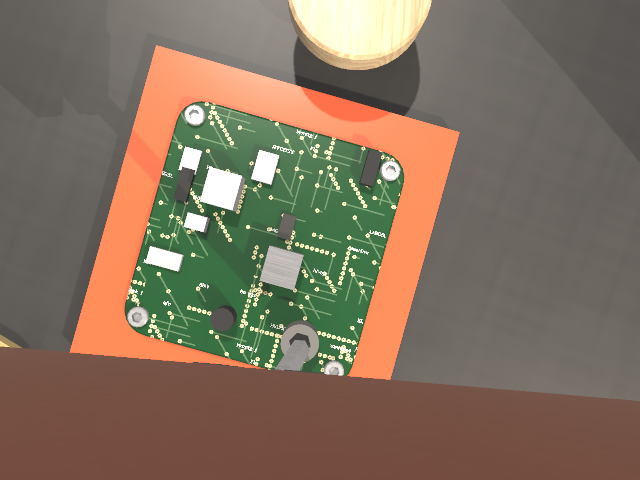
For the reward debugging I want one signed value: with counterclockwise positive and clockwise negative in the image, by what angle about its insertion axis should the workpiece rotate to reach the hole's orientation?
-12°
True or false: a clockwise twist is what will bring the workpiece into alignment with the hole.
True
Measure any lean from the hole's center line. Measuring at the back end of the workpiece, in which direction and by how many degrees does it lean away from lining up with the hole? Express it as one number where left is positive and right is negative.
+6°
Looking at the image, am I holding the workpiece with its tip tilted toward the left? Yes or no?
No
